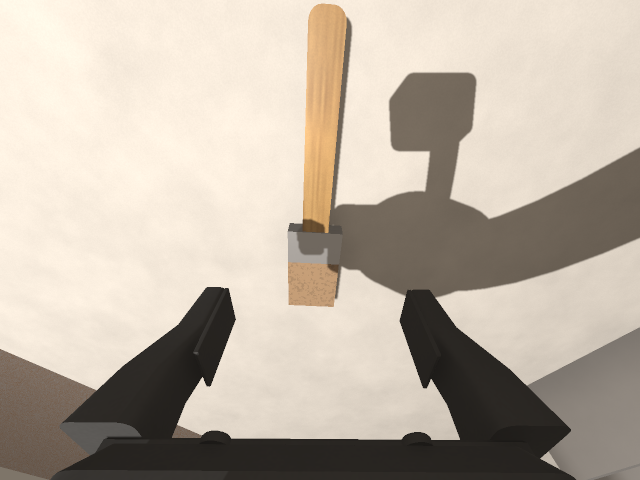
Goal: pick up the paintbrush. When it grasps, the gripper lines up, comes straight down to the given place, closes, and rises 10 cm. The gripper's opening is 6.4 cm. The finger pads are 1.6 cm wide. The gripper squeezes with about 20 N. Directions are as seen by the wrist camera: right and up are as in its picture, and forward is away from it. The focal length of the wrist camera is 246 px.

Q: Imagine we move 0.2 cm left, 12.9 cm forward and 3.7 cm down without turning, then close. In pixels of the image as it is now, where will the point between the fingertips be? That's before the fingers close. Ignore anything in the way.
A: (316, 308)

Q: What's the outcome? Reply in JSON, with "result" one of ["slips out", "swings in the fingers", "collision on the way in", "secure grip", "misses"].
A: {"result": "misses"}

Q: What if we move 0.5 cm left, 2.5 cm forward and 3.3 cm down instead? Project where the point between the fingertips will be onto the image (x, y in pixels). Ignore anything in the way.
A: (308, 359)

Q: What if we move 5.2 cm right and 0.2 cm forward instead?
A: (452, 303)

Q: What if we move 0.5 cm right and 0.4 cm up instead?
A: (331, 295)

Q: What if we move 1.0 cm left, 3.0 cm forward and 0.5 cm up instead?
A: (298, 279)
